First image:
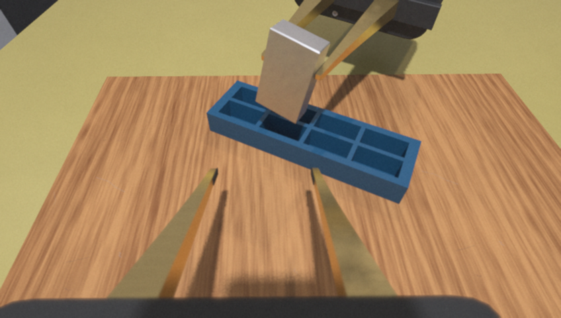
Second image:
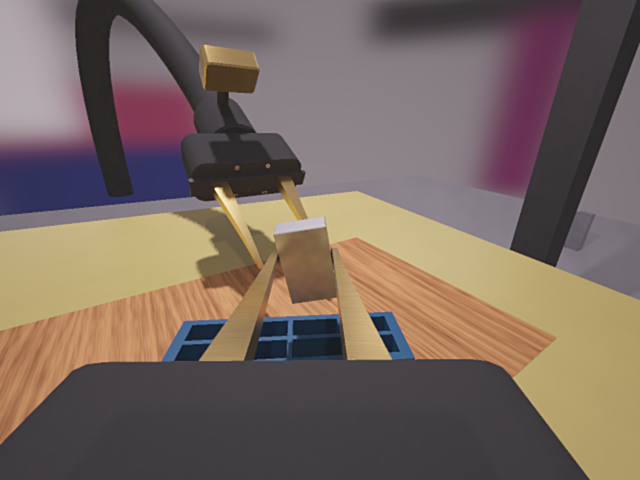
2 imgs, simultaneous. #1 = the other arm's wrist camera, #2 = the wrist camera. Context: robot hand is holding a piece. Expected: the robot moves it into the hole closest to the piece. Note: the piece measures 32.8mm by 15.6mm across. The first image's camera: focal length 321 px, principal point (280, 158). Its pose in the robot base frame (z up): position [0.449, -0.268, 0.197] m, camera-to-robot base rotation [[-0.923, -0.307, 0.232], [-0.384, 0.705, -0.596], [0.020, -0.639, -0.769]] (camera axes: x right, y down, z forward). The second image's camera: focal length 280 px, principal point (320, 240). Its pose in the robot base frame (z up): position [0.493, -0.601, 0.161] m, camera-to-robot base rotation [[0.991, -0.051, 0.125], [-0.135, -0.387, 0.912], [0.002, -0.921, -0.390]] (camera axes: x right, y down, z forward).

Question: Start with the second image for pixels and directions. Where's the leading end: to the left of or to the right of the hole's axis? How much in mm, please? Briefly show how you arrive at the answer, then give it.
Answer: Leading end at (315, 294), hole at (315, 326)
Gap along the axis ≈ 24.8 mm
Pushed straight in, it lands at (315, 321)
Its miss has a component of 0.3 px left
Scale that way ≈ 1.33 px/mm
Offset = 0.3 / 1.33 = 0.2 mm
Answer: 0.2 mm left

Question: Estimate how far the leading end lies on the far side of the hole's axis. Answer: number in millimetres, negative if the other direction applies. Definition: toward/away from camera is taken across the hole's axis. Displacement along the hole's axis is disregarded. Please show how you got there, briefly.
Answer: The second image: leading end at (315, 294), hole at (315, 326)
The first image: leading end at (280, 107), hole at (283, 127)
Let g be the gap along the axis, d the offset away from the second image's camera, and s the offset to the right in the second image
s ≈ -0.3 mm
In the second image it looks 22.5 mm out along the axis: 0.76 g + 0.64 d = 22.5
In the first image it looks 14.1 mm out along the axis: 0.71 g - 0.62 d + 0.32 s = 14.1
Solving: g = 24.9 mm, d = 5.6 mm
Answer: 5.6

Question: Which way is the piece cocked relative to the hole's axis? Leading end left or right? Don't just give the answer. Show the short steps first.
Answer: Leading end at (315, 294)
50 mm back along its center line: (301, 233)
If it were straight, that would be at (314, 230)
The difference has a component of 12.9 px left
At about 1.53 px/mm, that's 12.9 / 1.53 = 8.4 mm
Its top leans asin(8.4 / 50) = 10° that way, so its leading end points right
Answer: Right

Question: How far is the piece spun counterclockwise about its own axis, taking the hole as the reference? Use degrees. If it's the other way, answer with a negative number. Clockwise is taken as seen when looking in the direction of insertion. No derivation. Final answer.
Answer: -4

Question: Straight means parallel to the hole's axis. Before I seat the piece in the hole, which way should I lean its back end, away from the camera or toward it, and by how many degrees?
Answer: Away from the camera, by 5 degrees.
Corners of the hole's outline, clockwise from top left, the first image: (268, 113), (307, 127), (298, 141), (258, 126)
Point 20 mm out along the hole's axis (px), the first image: (283, 107)
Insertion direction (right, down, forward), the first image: [-0.02, 0.64, 0.77]
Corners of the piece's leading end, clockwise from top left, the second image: (294, 291), (336, 285), (337, 297), (293, 304)
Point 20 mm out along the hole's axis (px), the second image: (315, 304)
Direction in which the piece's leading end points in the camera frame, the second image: [0.16, 0.87, 0.46]
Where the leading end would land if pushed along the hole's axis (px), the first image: (280, 131)
